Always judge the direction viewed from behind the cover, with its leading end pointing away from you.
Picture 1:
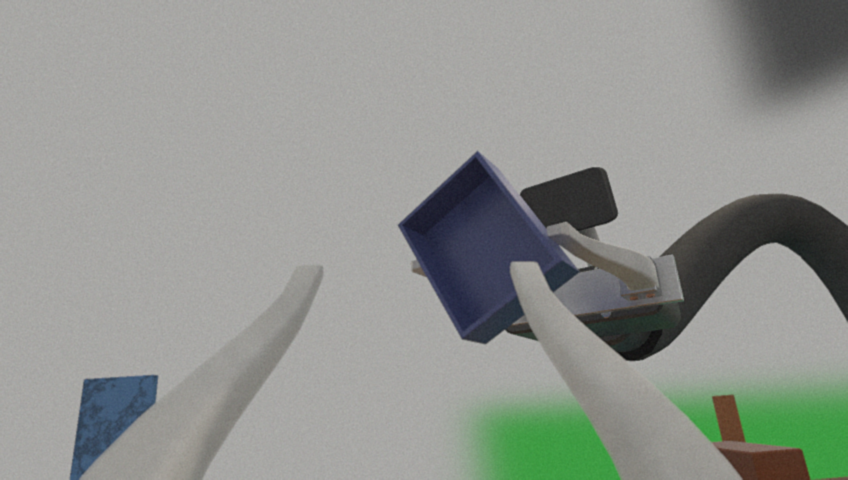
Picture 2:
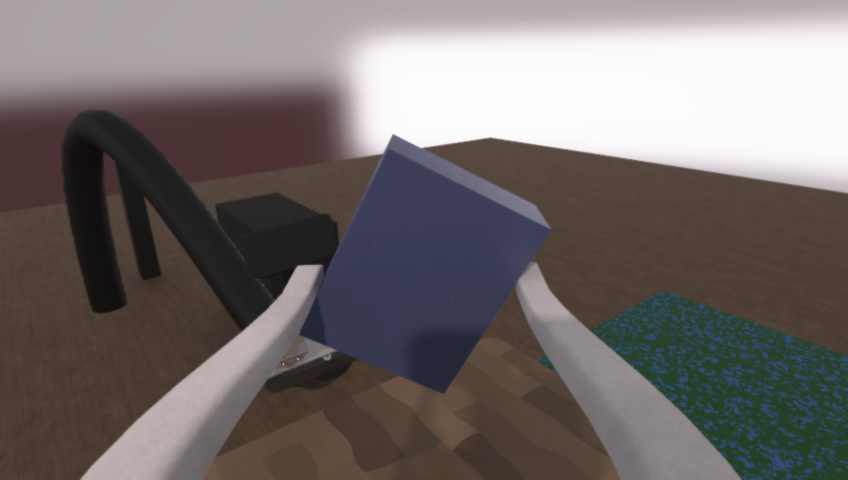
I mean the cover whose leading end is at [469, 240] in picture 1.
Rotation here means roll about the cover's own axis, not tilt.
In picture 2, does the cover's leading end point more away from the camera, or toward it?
Away

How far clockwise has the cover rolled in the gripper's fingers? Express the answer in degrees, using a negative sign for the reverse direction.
28
